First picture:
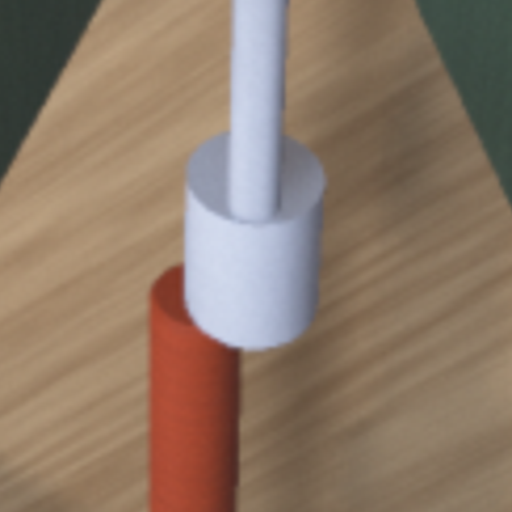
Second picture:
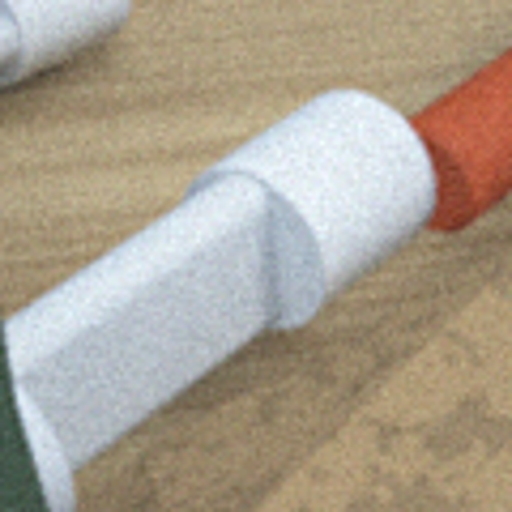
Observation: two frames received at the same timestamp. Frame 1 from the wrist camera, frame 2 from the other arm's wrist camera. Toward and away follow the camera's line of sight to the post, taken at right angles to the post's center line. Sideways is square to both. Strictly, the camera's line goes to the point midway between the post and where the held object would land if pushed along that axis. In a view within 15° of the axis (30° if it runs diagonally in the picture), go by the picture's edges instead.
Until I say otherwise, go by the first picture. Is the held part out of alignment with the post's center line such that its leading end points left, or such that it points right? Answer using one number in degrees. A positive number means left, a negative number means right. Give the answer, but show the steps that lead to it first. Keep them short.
Leading end at (251, 295)
30 mm back along its center line: (258, 75)
If it were straight, that would be at (258, 75)
The difference has a component of 0.0 px left
At about 9.25 px/mm, that's 0.0 / 9.25 = 0.0 mm
Its tail end leans asin(0.0 / 30) = 0° that way
Answer: 0
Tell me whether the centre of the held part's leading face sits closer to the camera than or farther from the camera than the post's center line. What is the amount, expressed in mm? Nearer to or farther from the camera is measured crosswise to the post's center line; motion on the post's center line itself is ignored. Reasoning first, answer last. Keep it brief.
The first picture: leading end at (251, 295), post at (196, 292)
The second picture: leading end at (366, 167), post at (425, 182)
Let g be the gap along the axis, d the offset away from the first picture's camera, and s the offset to the right in the first picture
s ≈ 6.4 mm
In the first picture it looks -0.1 mm out along the axis: 0.71 g + 0.7 d - 0.02 s = -0.1
In the second picture it looks -4.3 mm across the axis (down is positive): 0.76 d - 0.65 s = -4.3
Solving: g = 0.2 mm, d = -0.2 mm
Answer: Closer, 0.2 mm
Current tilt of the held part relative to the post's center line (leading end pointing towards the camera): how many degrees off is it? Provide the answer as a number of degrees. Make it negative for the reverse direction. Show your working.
Leading end at (251, 295)
30 mm back along its center line: (258, 75)
If it were straight, that would be at (258, 75)
The difference has a component of 0.0 px farther from the camera
At about 5.74 px/mm, that's 0.0 / 5.74 = 0.0 mm
Its tail end leans asin(0.0 / 30) = 0° that way
Answer: 0
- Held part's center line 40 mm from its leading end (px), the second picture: (71, 377)
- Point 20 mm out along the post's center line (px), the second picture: (291, 281)
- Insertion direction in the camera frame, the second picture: [0.47, -0.47, 0.75]
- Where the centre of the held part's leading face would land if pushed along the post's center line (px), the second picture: (367, 167)
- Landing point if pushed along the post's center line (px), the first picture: (251, 296)
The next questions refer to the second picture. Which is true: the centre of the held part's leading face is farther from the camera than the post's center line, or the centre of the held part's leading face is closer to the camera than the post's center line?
Farther
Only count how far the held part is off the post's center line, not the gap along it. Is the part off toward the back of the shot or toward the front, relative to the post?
Toward the back
